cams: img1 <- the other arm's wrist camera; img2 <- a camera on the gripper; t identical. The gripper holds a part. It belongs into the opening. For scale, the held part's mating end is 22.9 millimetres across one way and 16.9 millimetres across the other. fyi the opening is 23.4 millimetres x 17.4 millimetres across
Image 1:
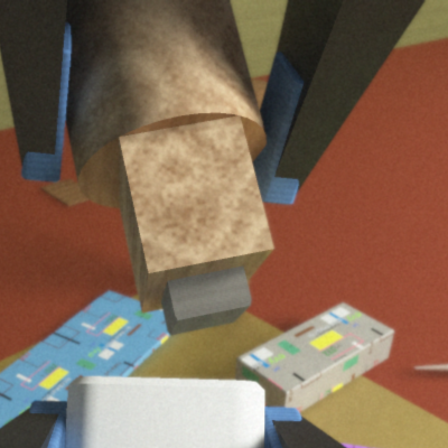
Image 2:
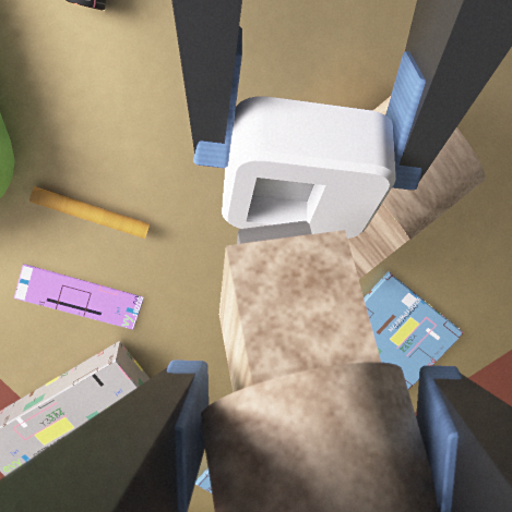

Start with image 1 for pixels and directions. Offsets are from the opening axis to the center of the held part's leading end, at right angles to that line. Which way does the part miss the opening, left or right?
right
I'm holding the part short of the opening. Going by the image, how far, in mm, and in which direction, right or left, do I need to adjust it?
4.6 mm, left
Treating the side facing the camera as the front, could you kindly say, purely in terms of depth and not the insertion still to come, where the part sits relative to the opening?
In front of it
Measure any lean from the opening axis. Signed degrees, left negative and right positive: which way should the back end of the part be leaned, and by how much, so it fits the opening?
+13.6°
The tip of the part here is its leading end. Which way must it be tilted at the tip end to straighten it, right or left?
left
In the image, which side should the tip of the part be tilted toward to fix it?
Left
